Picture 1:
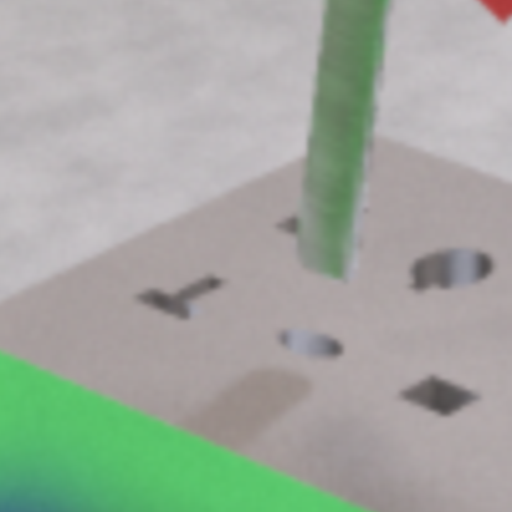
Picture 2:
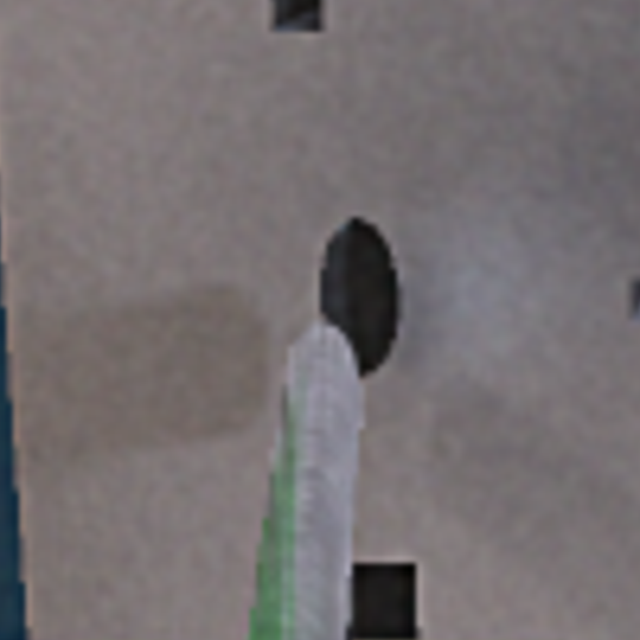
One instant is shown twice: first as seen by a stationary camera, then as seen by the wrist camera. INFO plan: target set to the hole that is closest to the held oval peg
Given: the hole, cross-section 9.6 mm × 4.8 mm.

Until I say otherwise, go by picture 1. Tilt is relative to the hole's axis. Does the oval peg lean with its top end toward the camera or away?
away
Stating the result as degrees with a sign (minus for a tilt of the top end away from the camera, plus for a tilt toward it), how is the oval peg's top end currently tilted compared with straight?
-3°
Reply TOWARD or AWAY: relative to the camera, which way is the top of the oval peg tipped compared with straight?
AWAY
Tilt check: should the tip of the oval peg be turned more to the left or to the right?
right
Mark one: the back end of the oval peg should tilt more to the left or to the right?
left
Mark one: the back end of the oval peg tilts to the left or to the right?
right
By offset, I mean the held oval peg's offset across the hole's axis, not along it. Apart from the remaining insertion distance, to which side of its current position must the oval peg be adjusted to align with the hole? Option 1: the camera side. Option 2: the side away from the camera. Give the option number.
2
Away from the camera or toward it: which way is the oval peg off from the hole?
toward
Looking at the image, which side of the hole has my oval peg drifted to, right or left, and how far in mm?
Right, 2.3 mm
